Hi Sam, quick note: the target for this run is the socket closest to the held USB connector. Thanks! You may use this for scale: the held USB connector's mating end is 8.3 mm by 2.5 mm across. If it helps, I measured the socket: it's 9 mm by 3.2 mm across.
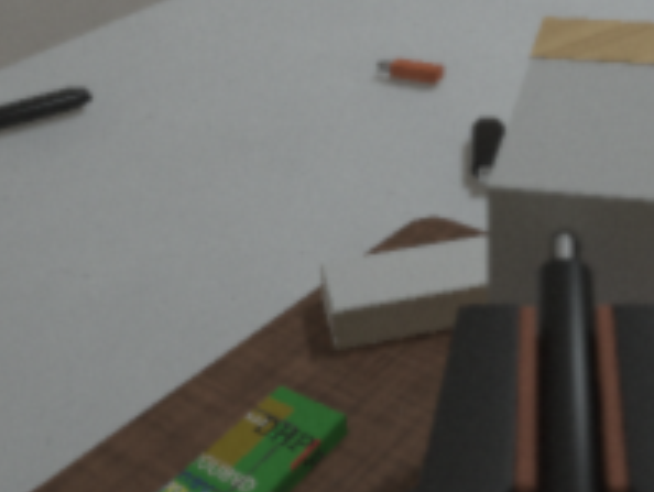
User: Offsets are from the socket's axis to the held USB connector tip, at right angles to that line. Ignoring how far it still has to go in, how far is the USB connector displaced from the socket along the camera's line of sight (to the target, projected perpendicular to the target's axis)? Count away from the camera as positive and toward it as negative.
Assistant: -1.9 mm

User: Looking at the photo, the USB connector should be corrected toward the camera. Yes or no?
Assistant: No

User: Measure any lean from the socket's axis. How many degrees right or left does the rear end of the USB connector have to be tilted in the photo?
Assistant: 7.4° left.

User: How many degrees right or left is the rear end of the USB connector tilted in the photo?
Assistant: 7.4° right.

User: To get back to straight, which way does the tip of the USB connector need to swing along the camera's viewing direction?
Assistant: Away from the camera

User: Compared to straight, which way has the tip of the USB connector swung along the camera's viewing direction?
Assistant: Toward the camera

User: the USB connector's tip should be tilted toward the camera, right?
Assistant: no
